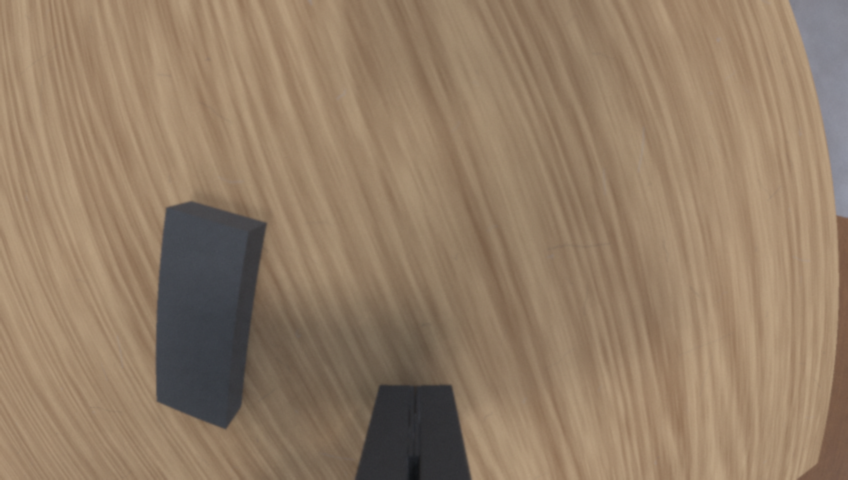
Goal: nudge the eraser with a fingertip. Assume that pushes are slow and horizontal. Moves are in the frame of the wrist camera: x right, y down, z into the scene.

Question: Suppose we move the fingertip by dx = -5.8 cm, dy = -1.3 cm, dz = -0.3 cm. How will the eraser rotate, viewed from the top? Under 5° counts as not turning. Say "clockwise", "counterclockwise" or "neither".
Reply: clockwise
